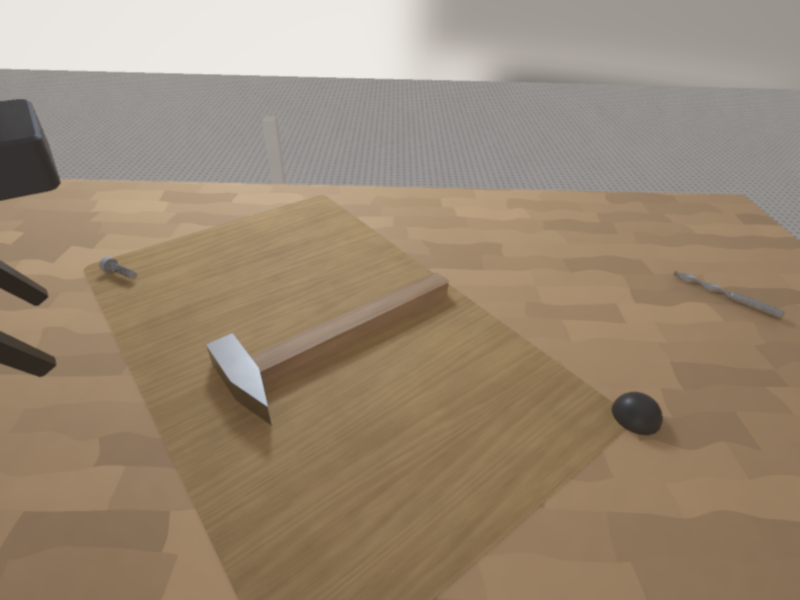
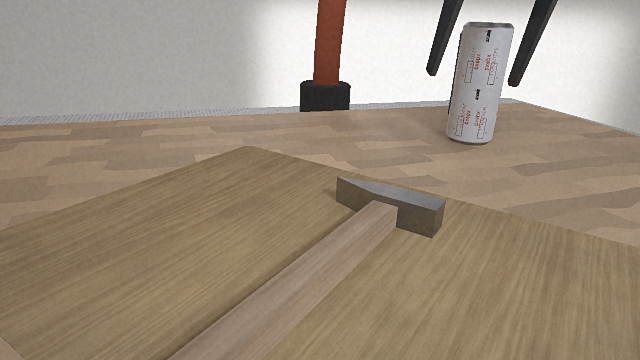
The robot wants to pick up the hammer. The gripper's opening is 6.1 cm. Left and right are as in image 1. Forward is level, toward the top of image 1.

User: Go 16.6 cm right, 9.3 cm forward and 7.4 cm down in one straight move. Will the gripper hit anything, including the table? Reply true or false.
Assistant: false
